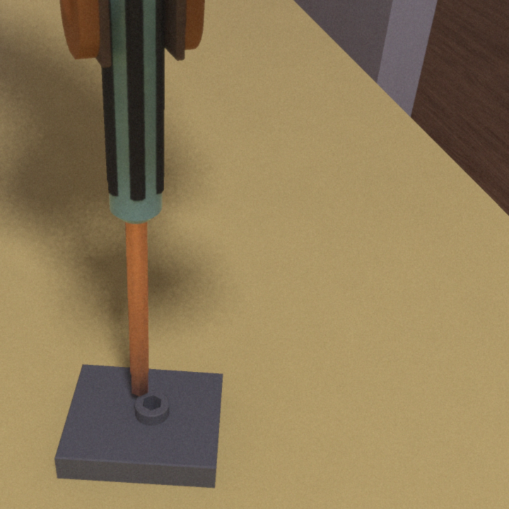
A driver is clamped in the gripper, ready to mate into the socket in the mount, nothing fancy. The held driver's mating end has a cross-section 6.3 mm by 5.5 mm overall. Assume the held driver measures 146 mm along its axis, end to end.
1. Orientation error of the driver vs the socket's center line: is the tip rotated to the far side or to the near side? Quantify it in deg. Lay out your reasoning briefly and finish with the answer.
If it were straight, the driver would be seen about 43° from end-on
It's seen about 43° from end-on
Its tail end leans 43 - 43 = 0°
Final answer: 0 degrees

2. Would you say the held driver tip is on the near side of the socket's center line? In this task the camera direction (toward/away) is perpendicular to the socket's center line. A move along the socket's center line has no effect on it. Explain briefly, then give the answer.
Tip at [140, 390], socket at [152, 402]
Gap along the axis ≈ 0.8 mm
Pushed straight in, it lands at [140, 392]
Its miss has a component of 11.2 px to the far side
Scale that way ≈ 2.18 px/mm
Offset = 11.2 / 2.18 = 5.1 mm
Final answer: No

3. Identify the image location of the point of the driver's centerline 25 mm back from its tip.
[138, 337]

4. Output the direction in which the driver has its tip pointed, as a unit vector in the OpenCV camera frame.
[-0.08, 0.80, 0.59]

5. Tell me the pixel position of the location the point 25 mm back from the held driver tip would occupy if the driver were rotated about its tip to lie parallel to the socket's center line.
[138, 337]
